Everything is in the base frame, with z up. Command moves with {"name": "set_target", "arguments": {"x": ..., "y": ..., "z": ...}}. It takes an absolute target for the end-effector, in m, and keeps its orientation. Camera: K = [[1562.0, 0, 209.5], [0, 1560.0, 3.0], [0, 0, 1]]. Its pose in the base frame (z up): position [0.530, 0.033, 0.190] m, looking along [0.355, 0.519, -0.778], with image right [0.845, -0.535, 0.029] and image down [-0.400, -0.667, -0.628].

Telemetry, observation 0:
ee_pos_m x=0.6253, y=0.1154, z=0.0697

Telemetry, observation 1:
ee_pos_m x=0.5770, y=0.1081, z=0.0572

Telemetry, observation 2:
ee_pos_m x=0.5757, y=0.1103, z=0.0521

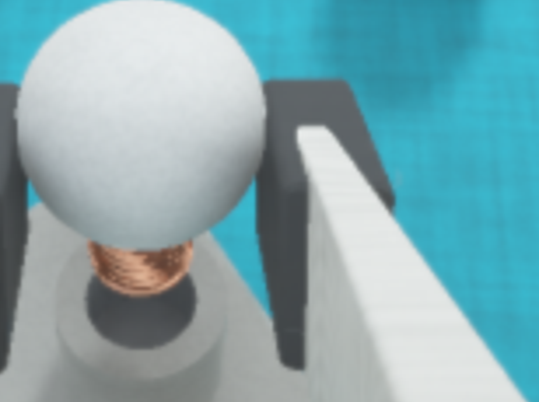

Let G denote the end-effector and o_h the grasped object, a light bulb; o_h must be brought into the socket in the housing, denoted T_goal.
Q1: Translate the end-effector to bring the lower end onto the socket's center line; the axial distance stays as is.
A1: {"name": "set_target", "arguments": {"x": 0.5756, "y": 0.1101, "z": 0.0521}}
